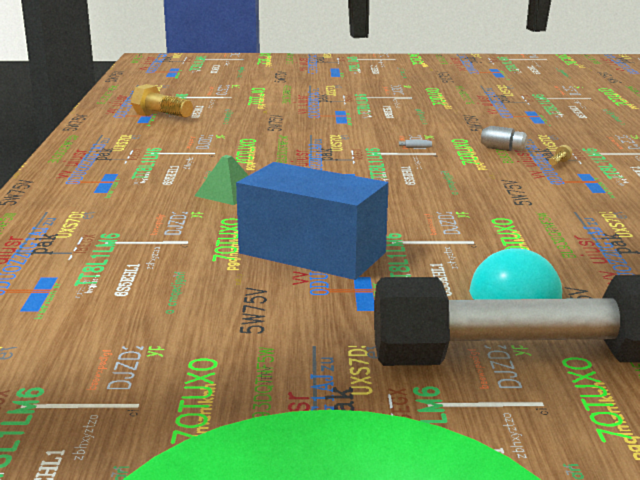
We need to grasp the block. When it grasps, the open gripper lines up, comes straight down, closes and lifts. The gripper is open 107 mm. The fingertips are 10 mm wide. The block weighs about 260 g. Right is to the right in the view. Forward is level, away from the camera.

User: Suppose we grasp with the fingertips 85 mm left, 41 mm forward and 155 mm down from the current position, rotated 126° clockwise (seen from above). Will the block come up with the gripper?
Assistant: Yes.
